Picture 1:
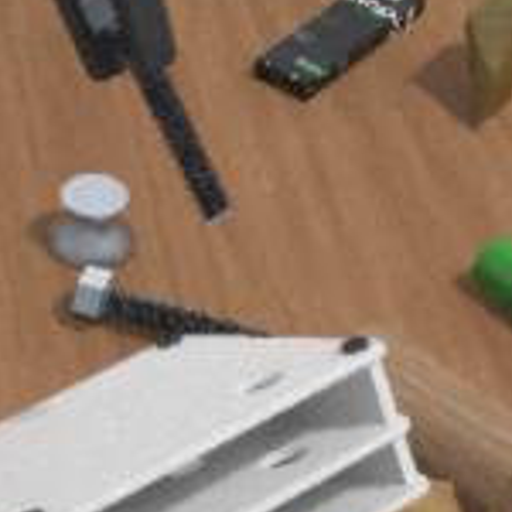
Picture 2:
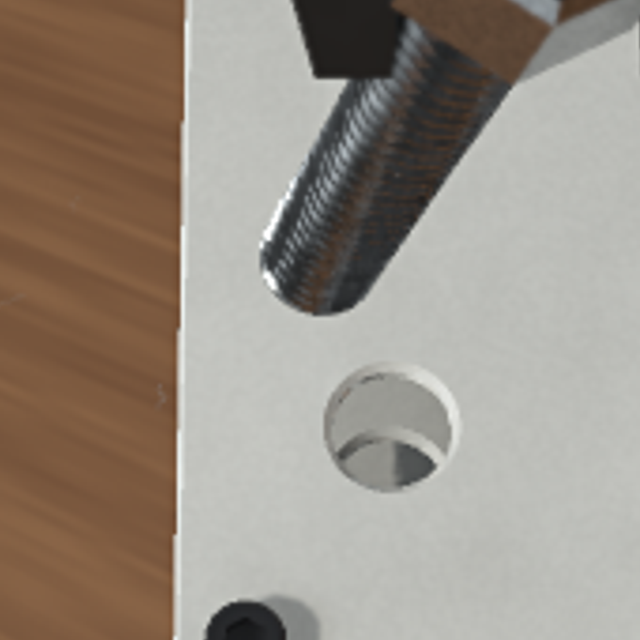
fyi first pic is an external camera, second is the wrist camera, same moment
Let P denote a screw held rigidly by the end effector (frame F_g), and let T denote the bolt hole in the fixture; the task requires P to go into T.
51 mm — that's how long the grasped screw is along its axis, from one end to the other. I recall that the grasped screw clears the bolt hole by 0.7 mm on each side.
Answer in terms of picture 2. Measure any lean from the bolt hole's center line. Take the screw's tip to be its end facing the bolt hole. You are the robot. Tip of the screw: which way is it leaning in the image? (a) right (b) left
b

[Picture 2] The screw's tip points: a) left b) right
a

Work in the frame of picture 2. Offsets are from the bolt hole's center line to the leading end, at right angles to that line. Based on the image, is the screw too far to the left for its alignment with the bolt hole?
Yes

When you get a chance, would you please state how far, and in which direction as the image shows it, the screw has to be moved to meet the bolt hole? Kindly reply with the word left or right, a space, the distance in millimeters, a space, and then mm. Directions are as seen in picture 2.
right 5.2 mm

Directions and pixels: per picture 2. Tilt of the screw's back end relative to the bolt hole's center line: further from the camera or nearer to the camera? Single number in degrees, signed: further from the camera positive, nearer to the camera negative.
0.1
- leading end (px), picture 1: (220, 218)
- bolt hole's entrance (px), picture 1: (259, 382)
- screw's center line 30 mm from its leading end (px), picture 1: (153, 81)
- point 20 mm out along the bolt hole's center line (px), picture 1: (229, 290)
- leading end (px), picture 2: (317, 261)
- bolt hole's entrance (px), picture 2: (391, 426)
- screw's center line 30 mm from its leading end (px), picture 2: (439, 64)
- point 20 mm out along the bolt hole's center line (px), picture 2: (395, 339)
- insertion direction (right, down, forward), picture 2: [0.00, 0.21, 0.98]
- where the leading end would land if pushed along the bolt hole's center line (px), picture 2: (324, 427)
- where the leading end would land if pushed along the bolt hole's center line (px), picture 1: (275, 382)
